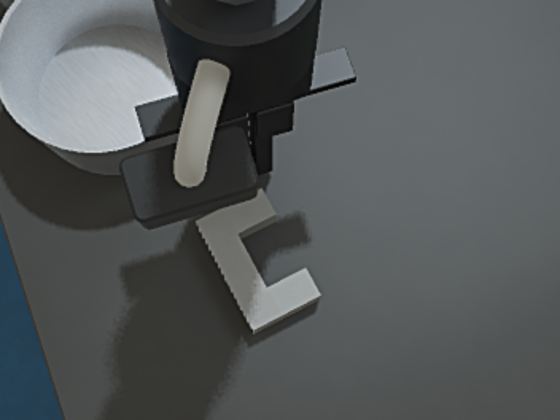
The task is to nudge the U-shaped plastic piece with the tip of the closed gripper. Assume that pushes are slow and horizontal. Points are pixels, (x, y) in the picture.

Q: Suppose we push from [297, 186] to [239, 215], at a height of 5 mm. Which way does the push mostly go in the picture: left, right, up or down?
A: left

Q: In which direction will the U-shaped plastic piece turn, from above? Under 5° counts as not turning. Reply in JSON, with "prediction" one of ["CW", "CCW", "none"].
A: {"prediction": "CCW"}
